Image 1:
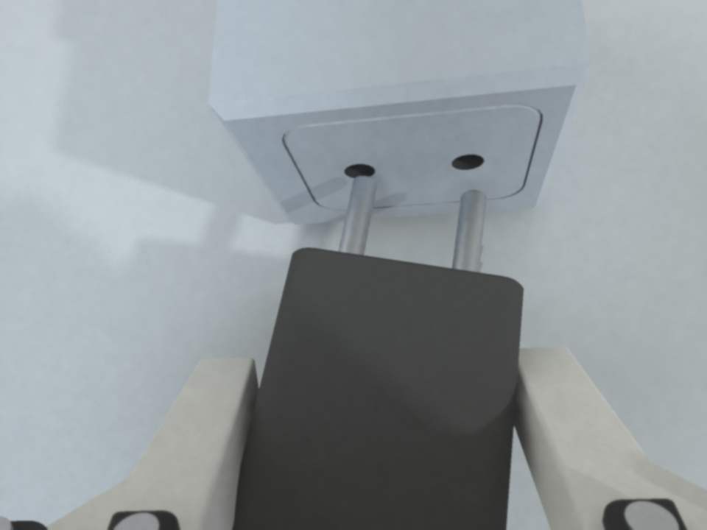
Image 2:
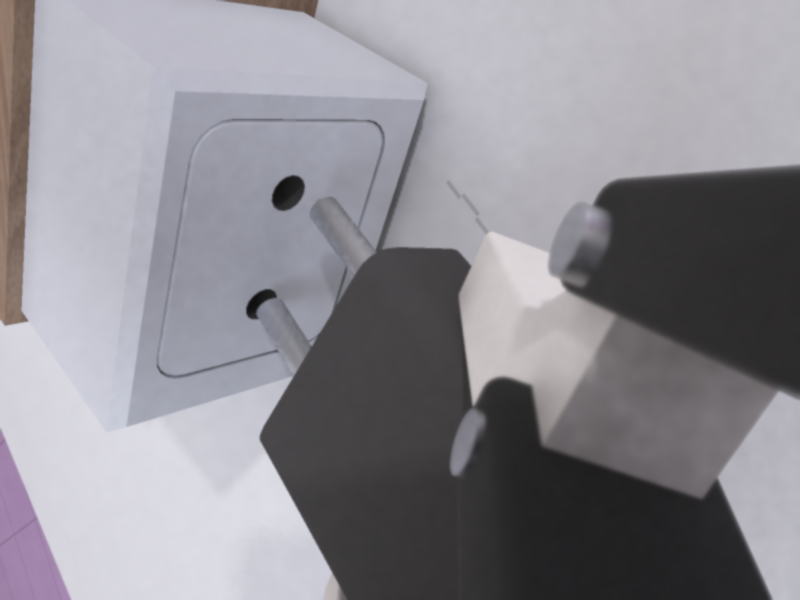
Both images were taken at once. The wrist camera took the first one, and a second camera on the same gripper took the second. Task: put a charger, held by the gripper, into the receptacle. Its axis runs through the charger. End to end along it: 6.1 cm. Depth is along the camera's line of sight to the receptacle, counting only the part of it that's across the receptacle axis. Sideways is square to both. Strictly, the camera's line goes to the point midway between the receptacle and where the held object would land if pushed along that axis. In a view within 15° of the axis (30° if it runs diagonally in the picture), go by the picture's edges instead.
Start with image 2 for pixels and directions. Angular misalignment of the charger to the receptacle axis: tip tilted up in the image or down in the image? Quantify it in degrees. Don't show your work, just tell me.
up, 11 degrees
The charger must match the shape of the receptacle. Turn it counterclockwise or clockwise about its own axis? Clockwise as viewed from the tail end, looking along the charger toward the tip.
counterclockwise
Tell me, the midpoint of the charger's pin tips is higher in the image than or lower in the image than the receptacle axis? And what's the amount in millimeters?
higher, 1.1 mm
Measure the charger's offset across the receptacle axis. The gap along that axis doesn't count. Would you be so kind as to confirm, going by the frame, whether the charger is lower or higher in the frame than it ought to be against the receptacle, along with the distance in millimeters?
Higher, 1.1 mm
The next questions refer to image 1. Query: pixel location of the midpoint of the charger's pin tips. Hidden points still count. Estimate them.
[419, 187]
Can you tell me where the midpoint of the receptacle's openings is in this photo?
[413, 167]
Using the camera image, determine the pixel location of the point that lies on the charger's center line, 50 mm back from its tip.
[371, 490]
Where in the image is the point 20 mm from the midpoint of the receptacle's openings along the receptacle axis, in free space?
[418, 275]
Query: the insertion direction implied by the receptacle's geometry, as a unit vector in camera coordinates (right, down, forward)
[-0.01, -0.95, 0.32]
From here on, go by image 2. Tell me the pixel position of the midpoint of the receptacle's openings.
[274, 251]
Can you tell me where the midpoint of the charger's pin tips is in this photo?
[294, 259]
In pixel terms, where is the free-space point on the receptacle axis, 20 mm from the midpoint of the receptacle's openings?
[360, 328]
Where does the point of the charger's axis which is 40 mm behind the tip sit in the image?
[450, 488]
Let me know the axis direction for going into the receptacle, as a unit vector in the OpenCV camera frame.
[-0.66, -0.54, 0.52]
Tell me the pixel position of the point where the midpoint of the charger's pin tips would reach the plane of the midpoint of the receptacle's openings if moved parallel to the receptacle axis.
[278, 245]
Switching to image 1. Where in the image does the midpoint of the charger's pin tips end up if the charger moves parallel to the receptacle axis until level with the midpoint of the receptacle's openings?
[418, 168]
